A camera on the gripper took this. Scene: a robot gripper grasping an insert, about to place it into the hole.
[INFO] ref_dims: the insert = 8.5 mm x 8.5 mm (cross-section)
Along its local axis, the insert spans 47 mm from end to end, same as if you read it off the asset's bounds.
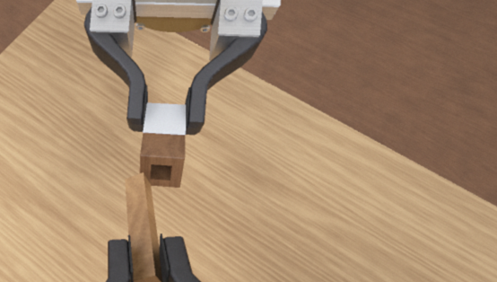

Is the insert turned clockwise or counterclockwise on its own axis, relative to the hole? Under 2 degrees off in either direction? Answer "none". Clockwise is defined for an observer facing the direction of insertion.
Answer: Counterclockwise
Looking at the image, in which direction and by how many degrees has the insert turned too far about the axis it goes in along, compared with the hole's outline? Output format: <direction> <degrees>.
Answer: counterclockwise 24.2
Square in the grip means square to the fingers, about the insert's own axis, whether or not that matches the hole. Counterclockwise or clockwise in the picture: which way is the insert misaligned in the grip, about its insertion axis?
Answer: counterclockwise
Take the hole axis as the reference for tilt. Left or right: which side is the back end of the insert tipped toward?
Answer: Right
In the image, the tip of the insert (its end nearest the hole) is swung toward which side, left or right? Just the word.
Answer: left
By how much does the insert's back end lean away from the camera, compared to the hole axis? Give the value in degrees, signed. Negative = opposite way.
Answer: -0.7
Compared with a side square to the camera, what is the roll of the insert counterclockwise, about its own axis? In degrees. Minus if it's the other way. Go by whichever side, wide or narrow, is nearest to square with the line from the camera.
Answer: 19.5
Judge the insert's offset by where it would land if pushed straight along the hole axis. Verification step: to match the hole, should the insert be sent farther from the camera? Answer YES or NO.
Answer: NO
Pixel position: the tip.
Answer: (137, 181)
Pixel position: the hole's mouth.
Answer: (160, 172)
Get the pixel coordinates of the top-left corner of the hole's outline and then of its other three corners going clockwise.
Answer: (150, 164), (172, 165), (170, 180), (149, 179)
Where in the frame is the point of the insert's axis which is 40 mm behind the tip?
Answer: (146, 264)
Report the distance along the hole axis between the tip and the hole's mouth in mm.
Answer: 2 mm
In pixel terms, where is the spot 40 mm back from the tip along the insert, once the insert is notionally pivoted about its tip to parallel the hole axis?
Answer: (127, 264)
